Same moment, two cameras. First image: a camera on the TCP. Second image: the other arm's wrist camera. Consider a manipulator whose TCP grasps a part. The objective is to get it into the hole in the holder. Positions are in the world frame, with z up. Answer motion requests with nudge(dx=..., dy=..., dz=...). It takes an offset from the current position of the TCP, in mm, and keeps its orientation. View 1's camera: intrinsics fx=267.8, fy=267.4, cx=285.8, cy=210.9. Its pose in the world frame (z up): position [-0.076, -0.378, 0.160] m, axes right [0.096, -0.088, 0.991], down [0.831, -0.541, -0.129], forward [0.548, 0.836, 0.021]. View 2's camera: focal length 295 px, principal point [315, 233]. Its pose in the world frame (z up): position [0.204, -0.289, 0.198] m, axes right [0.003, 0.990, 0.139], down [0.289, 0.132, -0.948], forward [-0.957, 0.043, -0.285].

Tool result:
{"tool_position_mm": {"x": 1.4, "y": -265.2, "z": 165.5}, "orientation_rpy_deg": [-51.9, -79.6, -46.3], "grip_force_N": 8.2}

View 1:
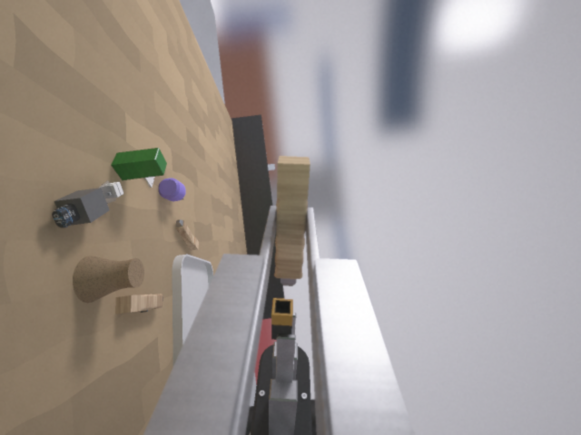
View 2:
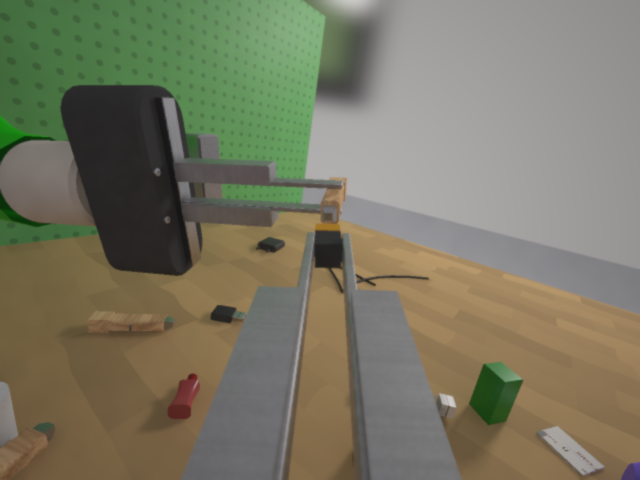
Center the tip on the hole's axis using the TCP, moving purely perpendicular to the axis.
nudge(dx=-0.3, dy=-0.7, dz=-2.6)
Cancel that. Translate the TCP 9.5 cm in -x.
nudge(dx=-95.0, dy=0.0, dz=0.0)
